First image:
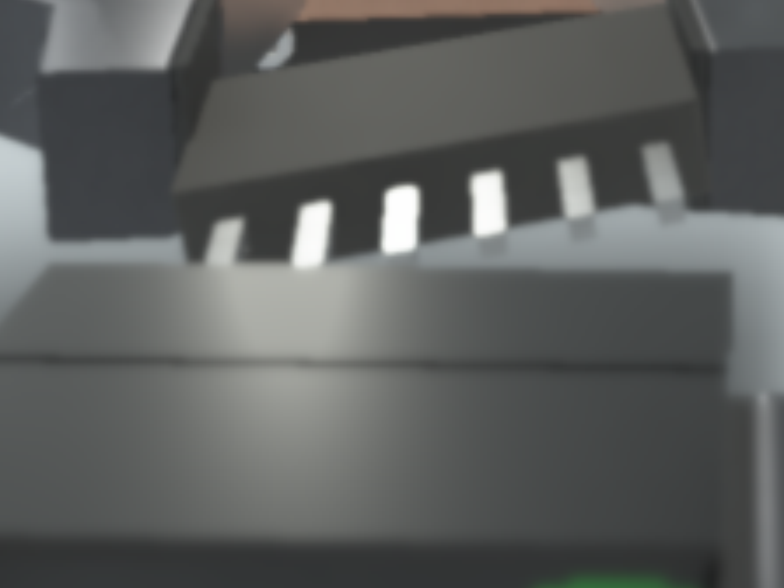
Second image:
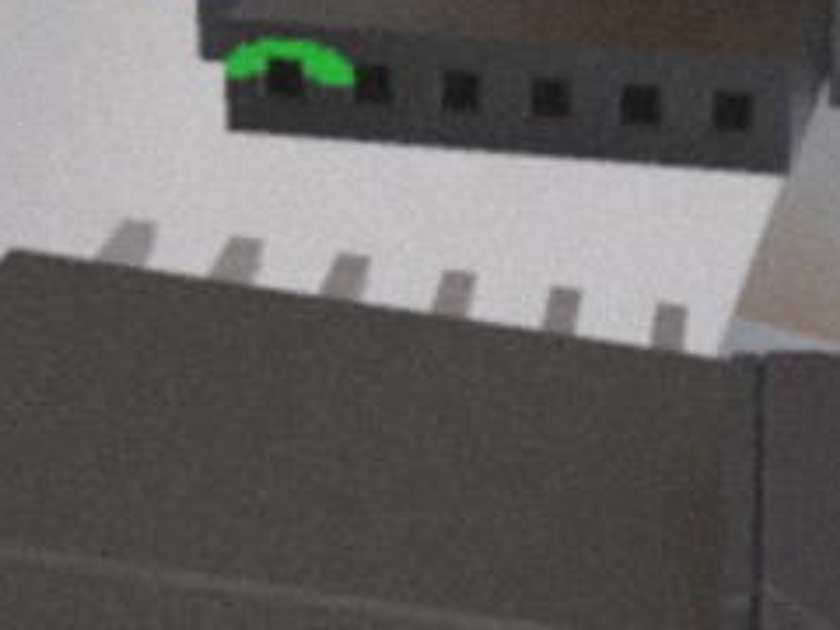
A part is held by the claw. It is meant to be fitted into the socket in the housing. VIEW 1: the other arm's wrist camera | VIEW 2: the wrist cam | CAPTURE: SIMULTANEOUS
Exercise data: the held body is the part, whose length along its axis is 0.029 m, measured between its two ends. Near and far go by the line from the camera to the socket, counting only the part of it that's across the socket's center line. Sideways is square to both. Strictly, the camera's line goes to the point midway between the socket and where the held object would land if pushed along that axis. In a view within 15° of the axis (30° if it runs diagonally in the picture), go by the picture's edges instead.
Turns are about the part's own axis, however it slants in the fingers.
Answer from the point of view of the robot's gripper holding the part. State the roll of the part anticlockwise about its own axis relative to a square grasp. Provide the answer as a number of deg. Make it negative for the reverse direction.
-8
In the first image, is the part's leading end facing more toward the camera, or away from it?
toward
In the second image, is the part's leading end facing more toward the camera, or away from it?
away
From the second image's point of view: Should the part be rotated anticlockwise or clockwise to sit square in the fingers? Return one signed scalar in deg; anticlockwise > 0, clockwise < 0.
+8
